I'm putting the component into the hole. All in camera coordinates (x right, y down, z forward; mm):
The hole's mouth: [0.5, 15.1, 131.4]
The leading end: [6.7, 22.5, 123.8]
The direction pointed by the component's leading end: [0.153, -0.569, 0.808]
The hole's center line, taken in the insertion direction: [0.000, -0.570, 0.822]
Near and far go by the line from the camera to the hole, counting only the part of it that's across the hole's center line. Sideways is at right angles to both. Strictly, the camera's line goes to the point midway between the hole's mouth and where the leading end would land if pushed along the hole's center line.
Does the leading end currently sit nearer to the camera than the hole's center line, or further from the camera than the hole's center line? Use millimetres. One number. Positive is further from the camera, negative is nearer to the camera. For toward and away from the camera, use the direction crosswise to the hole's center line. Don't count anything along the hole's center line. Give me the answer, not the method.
2.0

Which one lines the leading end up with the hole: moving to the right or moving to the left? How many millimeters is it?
Left, 6.1 mm

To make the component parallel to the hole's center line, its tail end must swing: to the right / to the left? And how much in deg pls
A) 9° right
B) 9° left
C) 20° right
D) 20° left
A
